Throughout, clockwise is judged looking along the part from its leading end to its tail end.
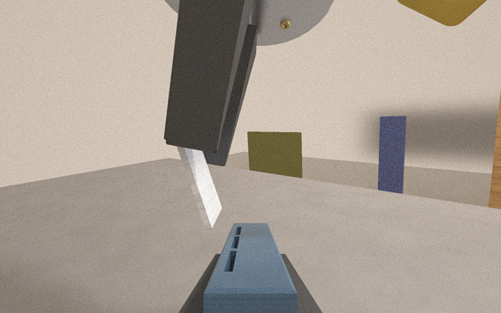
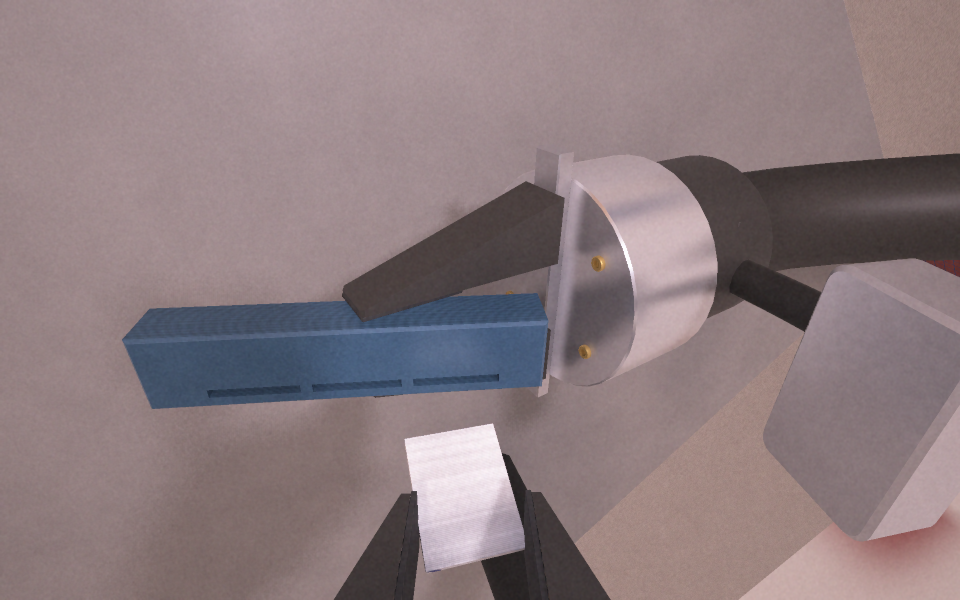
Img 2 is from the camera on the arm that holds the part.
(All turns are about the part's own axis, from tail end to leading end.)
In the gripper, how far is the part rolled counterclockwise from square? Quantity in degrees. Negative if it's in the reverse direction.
6
